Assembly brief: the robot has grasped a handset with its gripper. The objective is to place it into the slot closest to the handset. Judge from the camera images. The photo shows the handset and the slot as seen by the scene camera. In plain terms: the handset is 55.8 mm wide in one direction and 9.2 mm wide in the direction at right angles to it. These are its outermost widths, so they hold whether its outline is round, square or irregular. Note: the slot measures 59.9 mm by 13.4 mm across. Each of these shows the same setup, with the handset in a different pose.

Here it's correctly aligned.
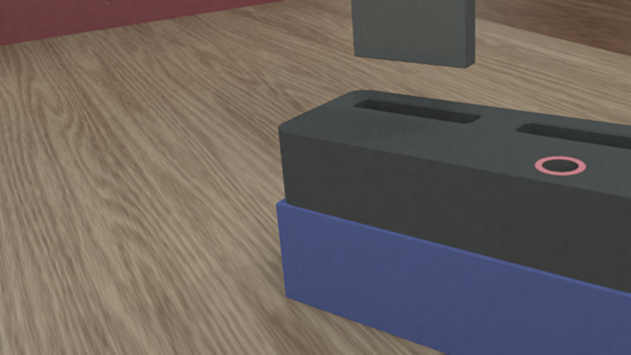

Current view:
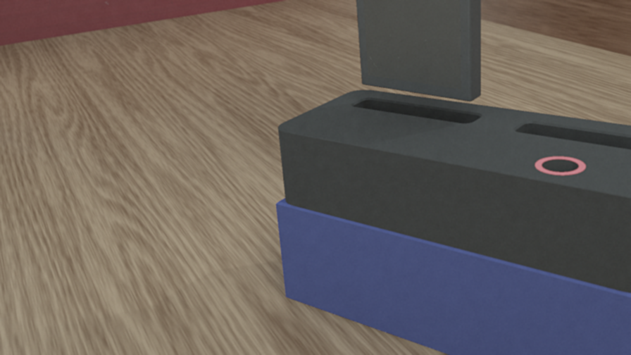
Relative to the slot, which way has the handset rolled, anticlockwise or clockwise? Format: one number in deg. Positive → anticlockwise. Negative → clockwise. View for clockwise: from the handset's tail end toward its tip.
-1.3
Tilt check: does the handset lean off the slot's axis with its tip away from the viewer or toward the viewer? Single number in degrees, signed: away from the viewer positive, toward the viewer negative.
2.3
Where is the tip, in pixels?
(419, 89)

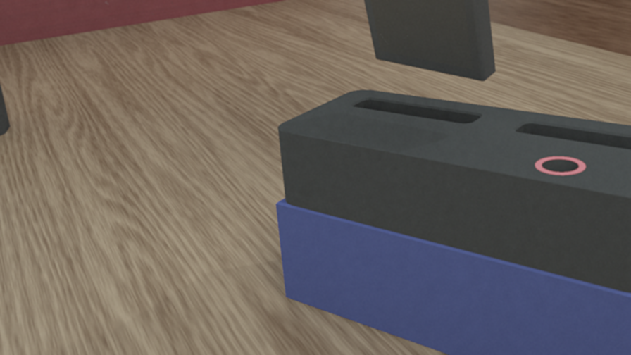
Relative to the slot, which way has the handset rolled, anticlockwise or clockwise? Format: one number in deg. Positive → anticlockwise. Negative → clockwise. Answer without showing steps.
-6.9
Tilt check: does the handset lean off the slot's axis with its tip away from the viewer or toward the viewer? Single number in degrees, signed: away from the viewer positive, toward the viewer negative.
13.1
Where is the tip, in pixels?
(432, 65)

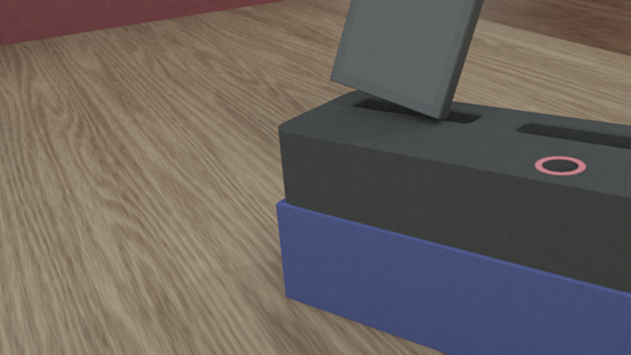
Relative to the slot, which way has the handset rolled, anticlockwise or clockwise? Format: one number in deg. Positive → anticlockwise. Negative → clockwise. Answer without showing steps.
3.2
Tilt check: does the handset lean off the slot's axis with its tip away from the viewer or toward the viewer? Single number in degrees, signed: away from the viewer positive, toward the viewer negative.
-8.7
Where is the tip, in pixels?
(386, 99)

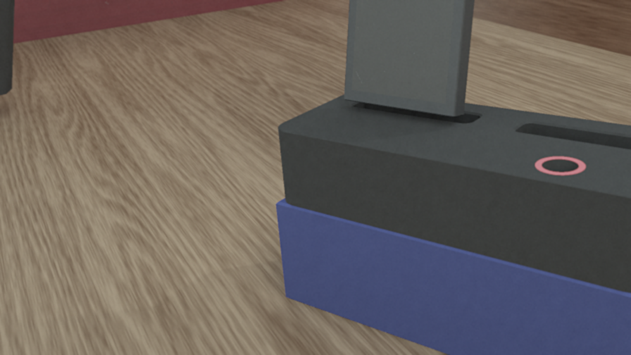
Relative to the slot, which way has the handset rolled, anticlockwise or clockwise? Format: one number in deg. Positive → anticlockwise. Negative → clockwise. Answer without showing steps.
0.3
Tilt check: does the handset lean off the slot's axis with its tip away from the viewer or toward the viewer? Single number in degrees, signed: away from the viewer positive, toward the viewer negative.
-9.0
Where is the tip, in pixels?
(401, 107)

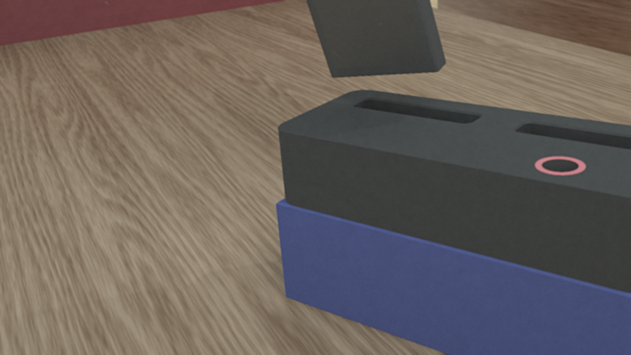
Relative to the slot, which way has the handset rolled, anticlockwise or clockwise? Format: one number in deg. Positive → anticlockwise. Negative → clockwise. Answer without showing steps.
3.4
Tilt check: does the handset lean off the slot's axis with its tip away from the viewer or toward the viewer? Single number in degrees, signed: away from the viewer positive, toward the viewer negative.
6.7
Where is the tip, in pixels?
(386, 70)

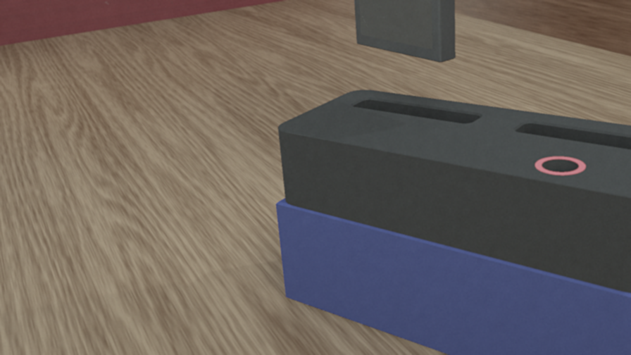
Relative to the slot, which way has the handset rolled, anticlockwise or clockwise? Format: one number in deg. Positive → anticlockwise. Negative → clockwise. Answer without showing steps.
-16.2
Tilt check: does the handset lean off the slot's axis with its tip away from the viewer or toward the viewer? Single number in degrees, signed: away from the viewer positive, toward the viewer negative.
0.0
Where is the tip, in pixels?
(403, 50)

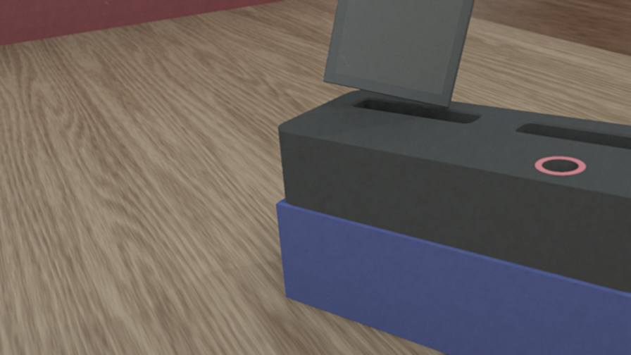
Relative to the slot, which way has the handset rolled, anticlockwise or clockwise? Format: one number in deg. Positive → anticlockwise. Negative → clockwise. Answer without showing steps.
28.1
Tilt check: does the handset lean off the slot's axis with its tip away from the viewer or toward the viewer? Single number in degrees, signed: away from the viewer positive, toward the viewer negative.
-6.5
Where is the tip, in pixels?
(386, 93)
